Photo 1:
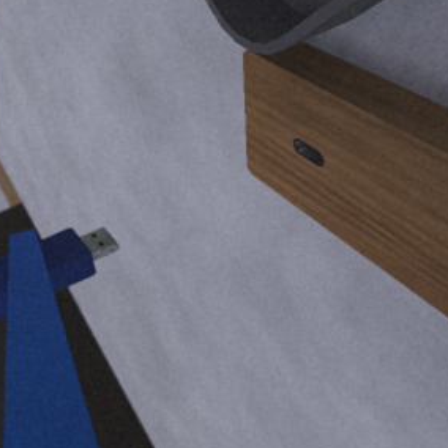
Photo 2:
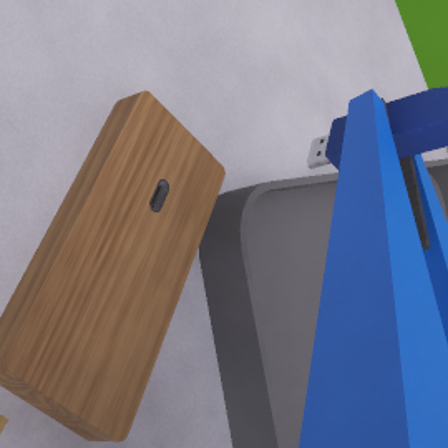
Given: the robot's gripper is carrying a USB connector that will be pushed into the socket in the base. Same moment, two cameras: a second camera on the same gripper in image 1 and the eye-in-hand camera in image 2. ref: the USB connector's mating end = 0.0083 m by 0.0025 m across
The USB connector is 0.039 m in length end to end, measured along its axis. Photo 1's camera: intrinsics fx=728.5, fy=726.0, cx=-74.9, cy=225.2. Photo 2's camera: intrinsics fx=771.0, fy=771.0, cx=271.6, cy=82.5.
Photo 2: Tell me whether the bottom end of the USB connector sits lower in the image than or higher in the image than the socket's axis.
higher

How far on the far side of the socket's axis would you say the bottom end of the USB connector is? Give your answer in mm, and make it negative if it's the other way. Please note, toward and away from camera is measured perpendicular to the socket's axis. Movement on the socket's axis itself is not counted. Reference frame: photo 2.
0.4

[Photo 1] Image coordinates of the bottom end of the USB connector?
[111, 237]

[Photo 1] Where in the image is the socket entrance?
[308, 152]

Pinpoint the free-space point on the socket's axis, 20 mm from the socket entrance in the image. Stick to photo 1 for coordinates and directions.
[231, 186]

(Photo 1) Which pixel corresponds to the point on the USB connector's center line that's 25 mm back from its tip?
[12, 281]

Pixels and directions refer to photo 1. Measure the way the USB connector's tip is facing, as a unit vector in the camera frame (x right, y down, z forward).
[0.92, -0.40, 0.03]

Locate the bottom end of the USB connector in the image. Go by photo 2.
[312, 153]

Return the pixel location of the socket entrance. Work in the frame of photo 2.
[159, 195]

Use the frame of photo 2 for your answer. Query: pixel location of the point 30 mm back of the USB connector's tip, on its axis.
[427, 120]

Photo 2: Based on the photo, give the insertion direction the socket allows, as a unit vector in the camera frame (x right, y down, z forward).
[-0.78, 0.26, 0.57]

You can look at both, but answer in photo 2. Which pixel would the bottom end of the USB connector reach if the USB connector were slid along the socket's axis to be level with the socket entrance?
[160, 192]

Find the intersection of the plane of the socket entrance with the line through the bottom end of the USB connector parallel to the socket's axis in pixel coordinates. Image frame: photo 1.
[306, 151]
